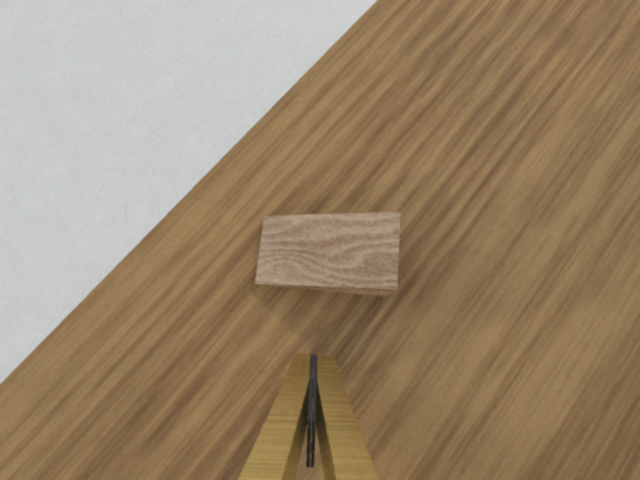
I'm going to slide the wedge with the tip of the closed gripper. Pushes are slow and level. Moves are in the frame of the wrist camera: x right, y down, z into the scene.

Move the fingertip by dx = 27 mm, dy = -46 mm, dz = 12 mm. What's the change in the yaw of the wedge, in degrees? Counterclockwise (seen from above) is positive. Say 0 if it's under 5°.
31
